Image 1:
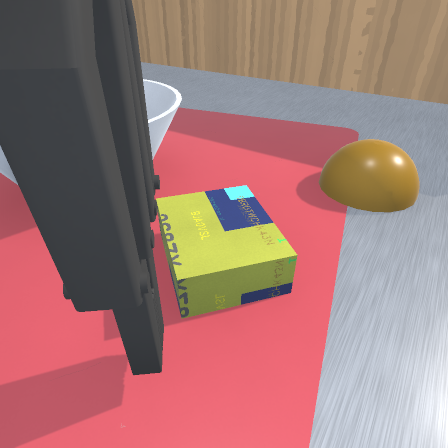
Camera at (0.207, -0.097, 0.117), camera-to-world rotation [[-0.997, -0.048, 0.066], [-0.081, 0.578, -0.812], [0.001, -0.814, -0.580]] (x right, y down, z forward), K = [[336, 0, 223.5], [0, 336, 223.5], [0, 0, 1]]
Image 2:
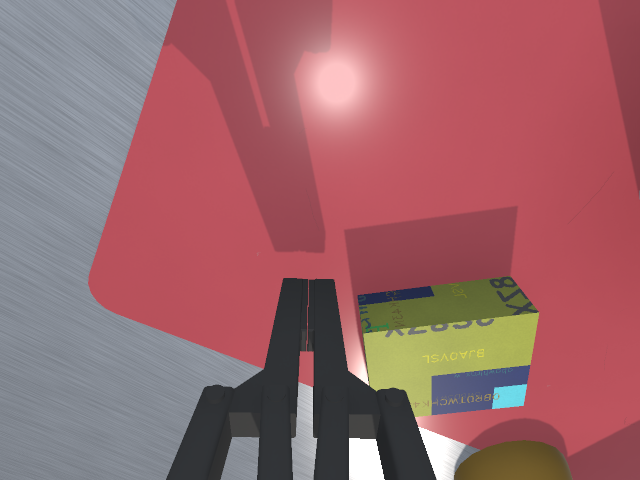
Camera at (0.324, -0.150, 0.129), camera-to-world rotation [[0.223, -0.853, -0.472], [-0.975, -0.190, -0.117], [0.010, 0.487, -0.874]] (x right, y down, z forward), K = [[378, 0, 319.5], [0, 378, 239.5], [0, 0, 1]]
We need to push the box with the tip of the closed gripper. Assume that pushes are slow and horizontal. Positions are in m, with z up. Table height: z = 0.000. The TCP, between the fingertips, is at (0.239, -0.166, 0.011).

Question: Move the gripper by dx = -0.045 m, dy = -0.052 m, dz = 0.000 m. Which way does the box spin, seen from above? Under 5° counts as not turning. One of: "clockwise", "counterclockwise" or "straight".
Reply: counterclockwise

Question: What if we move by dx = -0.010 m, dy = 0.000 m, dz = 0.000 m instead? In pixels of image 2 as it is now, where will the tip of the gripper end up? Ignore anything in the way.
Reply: (303, 308)
